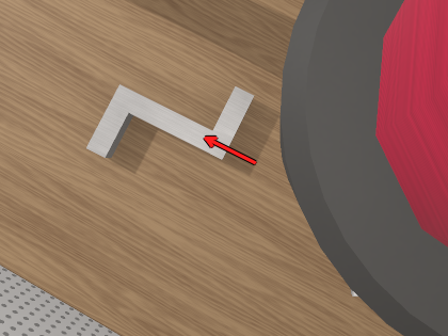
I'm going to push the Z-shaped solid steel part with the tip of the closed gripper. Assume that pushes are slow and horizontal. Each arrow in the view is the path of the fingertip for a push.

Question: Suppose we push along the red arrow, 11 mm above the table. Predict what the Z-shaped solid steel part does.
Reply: It slides along with almost no turn.
